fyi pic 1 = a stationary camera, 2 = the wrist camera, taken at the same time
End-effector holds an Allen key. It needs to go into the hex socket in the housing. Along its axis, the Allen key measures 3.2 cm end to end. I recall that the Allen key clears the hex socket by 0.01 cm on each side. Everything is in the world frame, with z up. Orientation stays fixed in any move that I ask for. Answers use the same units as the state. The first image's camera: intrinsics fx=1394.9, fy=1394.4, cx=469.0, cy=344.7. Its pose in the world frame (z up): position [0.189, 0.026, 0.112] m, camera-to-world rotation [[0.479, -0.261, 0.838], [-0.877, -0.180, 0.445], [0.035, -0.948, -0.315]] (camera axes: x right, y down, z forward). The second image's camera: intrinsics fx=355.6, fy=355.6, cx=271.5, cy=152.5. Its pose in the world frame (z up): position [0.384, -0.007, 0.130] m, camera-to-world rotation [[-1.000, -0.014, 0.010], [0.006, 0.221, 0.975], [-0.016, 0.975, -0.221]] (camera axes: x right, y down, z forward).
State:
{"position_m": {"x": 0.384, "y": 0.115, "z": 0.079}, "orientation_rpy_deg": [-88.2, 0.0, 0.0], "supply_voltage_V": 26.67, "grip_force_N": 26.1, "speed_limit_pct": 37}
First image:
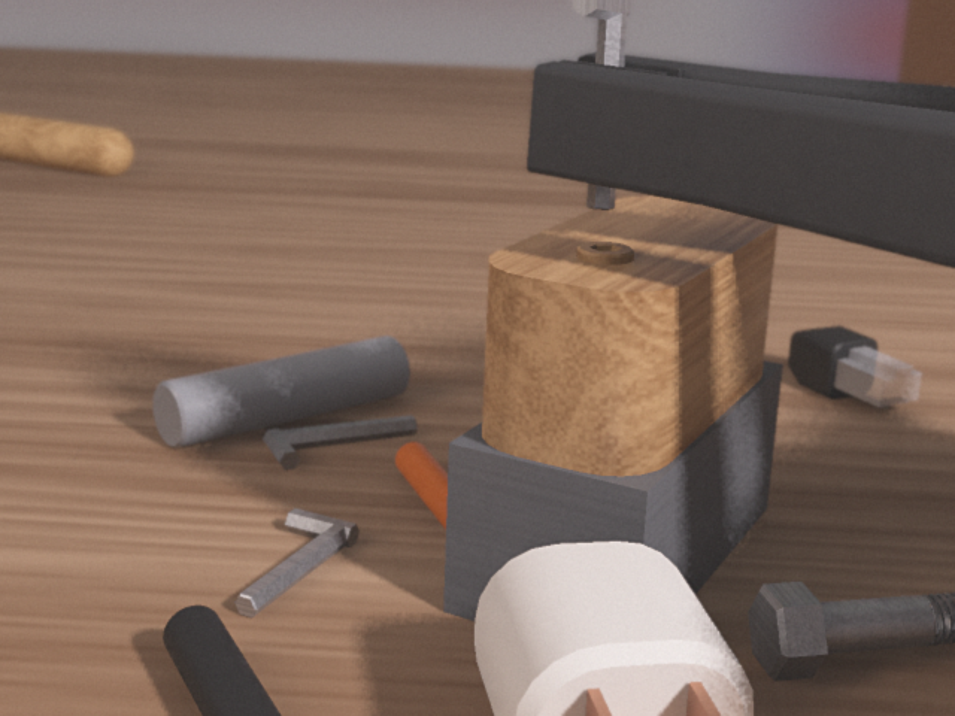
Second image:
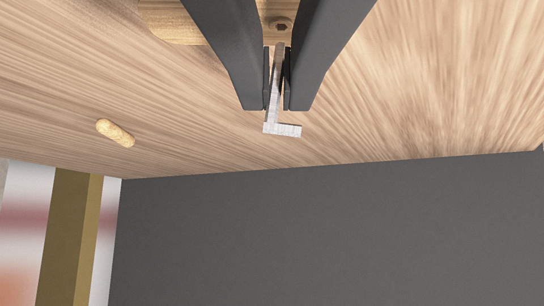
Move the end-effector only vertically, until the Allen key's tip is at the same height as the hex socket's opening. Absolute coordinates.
{"x": 0.384, "y": 0.115, "z": 0.073}
